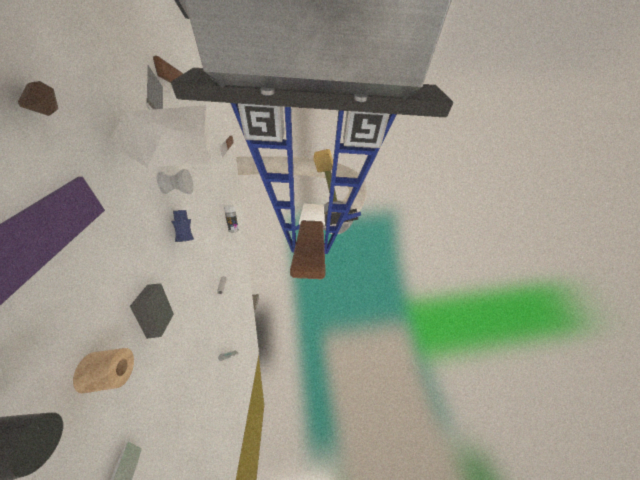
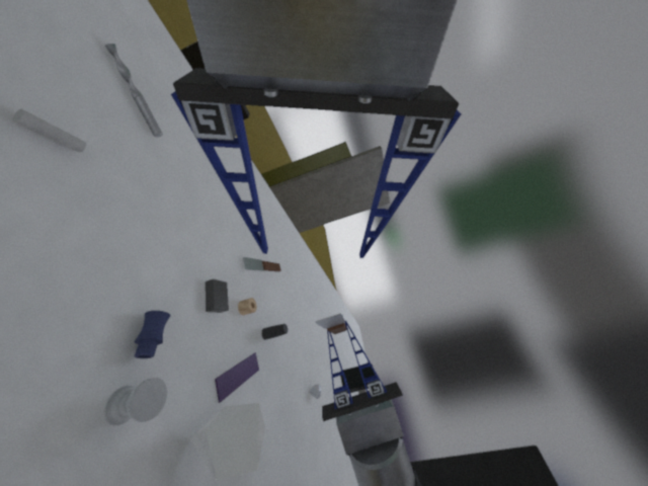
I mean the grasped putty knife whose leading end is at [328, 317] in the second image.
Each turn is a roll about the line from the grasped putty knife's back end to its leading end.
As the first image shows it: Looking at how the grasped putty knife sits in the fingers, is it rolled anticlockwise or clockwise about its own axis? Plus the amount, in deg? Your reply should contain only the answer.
0.0°
